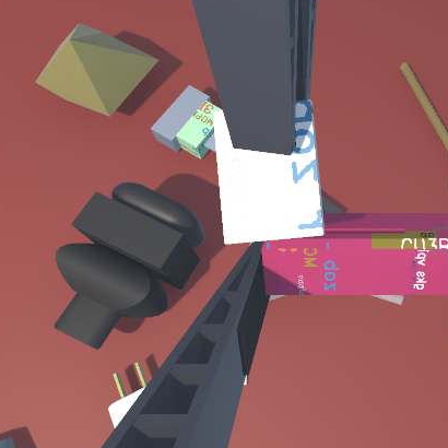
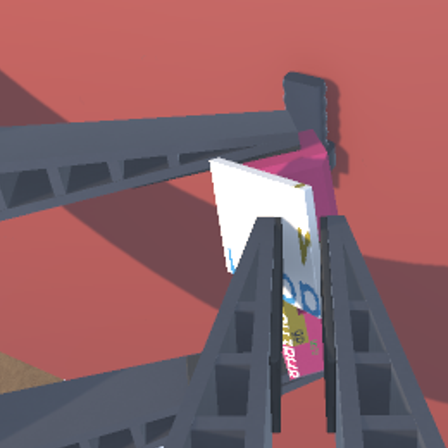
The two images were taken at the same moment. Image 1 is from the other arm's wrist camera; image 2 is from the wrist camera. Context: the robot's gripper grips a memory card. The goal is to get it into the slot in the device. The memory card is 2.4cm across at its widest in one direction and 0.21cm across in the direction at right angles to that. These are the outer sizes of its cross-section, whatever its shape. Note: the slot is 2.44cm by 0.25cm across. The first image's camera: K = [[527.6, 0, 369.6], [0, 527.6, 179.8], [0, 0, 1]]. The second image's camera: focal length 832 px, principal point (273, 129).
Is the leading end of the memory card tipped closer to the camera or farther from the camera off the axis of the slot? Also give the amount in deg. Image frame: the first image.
26° closer

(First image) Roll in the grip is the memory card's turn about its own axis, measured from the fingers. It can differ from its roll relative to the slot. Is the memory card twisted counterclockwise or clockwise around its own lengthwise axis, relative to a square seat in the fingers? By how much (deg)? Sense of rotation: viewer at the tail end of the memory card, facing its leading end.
8° counterclockwise

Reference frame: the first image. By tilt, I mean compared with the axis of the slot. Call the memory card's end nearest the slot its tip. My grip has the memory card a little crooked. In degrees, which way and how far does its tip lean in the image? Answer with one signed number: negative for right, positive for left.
-3°

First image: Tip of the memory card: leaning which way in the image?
Right

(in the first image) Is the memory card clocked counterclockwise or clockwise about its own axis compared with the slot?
Clockwise

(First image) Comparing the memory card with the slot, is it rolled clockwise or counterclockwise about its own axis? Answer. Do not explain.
Clockwise

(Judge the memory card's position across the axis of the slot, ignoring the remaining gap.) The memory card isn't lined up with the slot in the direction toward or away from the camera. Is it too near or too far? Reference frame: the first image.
Too near

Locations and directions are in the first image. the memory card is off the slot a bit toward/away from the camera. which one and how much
toward, 10.4 mm

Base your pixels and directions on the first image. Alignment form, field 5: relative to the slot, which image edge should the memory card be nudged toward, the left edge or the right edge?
Right edge

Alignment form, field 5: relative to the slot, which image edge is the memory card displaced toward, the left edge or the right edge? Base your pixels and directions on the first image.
Left edge
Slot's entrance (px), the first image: (358, 230)
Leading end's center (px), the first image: (274, 239)
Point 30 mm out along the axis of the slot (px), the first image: (357, 121)
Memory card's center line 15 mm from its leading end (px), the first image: (268, 176)
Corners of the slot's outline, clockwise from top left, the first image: (312, 228), (404, 228), (405, 233), (311, 233)
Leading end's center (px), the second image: (222, 214)
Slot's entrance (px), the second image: (294, 268)
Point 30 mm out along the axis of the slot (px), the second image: (326, 349)
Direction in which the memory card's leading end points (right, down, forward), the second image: [-0.56, -0.13, 0.82]
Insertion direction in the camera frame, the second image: [-0.18, -0.35, 0.92]
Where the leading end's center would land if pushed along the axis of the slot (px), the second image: (219, 204)
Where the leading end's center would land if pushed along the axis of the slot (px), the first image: (276, 256)

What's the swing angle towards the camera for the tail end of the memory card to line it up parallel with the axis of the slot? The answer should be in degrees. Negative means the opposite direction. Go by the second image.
-4

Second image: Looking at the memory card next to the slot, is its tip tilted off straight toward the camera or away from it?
Its tip is tilted off away from the camera.
